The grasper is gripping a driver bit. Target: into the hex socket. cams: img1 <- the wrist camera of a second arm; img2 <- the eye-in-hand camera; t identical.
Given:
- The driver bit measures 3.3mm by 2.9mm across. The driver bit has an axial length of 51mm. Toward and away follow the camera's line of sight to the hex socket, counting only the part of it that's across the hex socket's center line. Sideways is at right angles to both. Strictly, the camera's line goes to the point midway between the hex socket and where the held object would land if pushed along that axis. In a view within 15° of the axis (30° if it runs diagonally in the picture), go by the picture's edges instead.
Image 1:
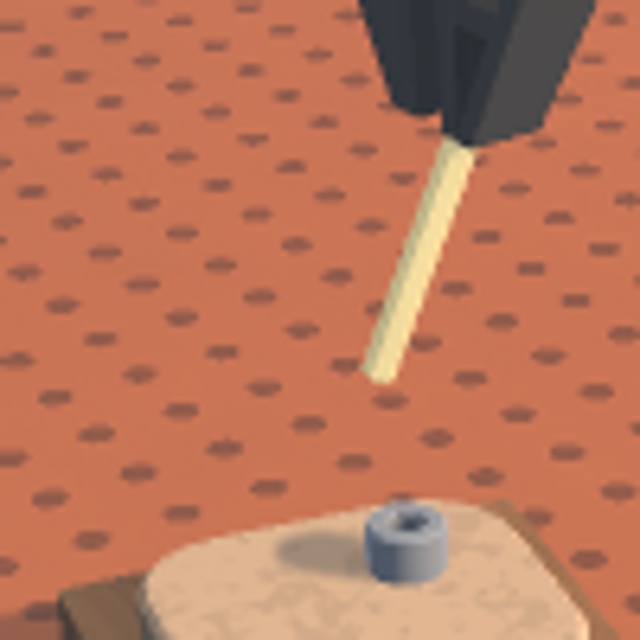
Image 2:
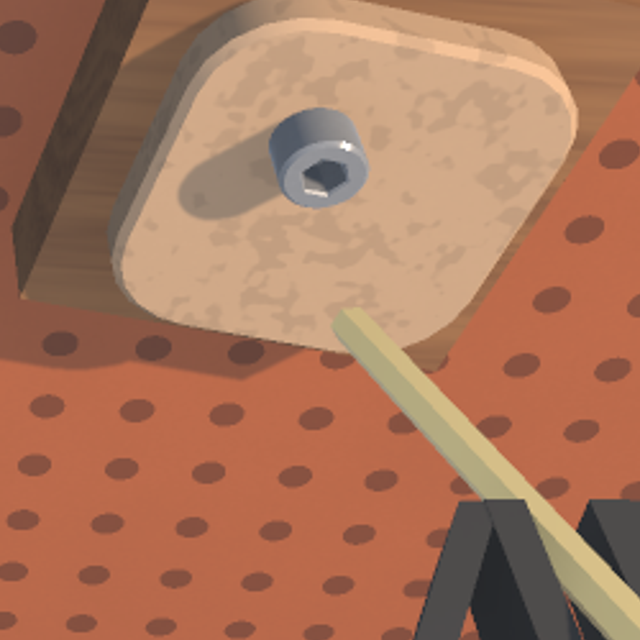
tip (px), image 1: [377, 375]
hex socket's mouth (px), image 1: [405, 521]
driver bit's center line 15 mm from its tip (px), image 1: [426, 237]
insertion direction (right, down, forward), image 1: [-0.02, 0.84, 0.54]
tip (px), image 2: [348, 322]
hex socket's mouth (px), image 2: [324, 178]
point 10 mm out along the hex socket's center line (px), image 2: [351, 256]
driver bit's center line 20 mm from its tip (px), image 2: [471, 455]
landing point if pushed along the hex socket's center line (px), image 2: [306, 193]
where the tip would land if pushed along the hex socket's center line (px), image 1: [383, 521]

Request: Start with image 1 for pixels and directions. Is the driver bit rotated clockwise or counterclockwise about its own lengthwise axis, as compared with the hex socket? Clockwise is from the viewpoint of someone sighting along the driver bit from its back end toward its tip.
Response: counterclockwise

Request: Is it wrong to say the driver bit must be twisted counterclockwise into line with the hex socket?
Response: Yes

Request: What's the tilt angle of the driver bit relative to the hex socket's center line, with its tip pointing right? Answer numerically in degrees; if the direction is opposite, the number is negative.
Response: -20

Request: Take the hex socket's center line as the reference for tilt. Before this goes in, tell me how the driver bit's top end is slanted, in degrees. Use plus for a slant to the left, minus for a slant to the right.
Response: -20°

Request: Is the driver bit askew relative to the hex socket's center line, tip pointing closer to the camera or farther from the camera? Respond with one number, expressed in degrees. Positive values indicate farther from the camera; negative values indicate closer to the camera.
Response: -1

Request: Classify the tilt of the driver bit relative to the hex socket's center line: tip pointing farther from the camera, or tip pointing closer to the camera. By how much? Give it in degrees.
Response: 1° closer

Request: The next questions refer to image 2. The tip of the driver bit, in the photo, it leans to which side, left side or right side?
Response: left

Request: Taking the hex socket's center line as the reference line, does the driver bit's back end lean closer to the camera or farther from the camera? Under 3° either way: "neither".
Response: closer

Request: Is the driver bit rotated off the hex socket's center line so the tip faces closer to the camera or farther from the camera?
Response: farther
